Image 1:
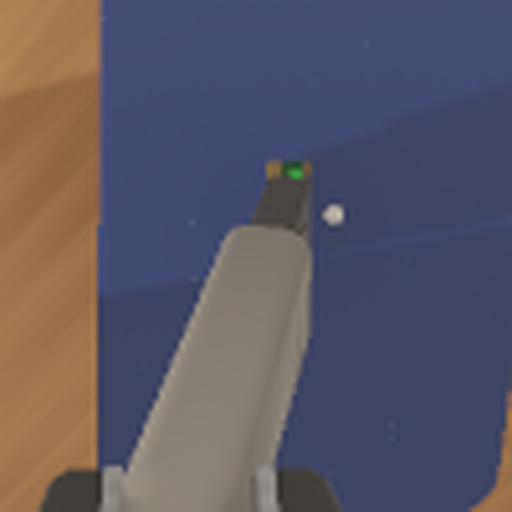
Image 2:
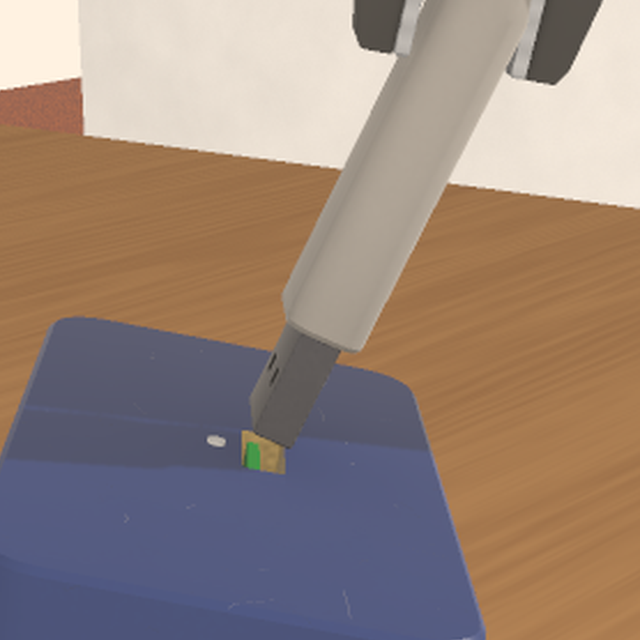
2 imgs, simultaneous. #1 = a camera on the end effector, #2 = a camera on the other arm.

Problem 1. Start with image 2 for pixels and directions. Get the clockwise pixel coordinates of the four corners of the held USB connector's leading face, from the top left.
(248, 398), (285, 415), (291, 450), (252, 433)
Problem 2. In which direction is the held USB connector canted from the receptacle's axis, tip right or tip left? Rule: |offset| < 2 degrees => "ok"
Left
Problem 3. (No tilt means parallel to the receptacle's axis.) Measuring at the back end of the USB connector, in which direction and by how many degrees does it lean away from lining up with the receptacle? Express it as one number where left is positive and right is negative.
-13.7°
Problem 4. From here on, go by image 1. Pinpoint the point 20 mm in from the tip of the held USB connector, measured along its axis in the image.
(251, 335)
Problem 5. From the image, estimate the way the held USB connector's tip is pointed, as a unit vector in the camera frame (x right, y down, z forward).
[0.23, -0.35, 0.91]
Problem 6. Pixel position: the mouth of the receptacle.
(286, 212)
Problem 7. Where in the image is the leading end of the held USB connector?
(288, 227)
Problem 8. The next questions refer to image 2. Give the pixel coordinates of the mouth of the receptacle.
(263, 451)
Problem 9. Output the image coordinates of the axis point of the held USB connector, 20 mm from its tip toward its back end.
(352, 257)
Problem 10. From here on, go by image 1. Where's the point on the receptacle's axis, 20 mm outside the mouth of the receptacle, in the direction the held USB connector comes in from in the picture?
(300, 318)
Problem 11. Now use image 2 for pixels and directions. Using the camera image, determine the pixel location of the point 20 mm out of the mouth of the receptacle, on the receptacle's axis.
(302, 273)
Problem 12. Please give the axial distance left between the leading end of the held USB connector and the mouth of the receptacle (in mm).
3
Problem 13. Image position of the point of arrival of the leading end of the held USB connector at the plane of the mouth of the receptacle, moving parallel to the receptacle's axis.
(263, 451)
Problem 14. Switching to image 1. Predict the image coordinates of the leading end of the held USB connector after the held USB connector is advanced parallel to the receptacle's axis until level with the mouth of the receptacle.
(286, 212)
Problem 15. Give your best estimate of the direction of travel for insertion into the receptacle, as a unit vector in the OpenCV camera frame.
[-0.01, -0.36, 0.93]
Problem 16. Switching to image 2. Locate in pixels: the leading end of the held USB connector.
(269, 424)
